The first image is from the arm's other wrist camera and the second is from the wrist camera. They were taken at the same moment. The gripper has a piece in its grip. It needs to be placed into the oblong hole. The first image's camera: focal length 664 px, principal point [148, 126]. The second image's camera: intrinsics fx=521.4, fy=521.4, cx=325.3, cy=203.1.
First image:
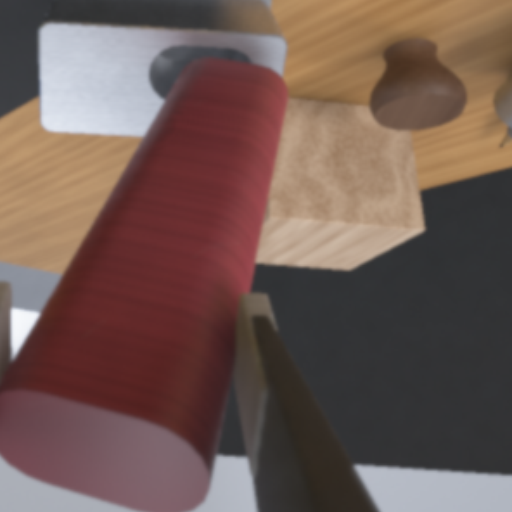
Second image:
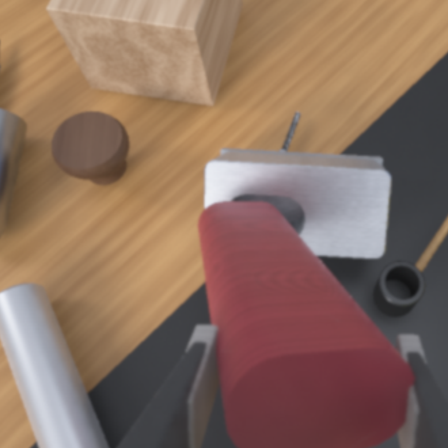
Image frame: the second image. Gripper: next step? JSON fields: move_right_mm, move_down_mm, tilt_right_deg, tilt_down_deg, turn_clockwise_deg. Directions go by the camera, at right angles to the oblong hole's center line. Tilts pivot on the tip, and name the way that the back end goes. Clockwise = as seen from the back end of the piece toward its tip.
{"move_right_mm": 9.3, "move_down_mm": -0.1, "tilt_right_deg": -15, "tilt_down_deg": -1, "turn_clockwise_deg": 0}
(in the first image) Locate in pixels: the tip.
[232, 90]
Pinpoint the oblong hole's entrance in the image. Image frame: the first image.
[202, 76]
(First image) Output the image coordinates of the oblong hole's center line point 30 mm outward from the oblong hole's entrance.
[208, 114]
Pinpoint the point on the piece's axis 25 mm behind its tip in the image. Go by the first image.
[219, 123]
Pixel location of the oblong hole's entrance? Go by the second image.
[264, 218]
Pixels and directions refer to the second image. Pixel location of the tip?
[240, 225]
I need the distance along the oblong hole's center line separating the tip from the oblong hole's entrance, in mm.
12.3
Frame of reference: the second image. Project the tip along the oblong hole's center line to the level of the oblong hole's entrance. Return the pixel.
[244, 218]
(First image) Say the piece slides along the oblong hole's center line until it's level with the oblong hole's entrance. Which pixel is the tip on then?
[228, 76]
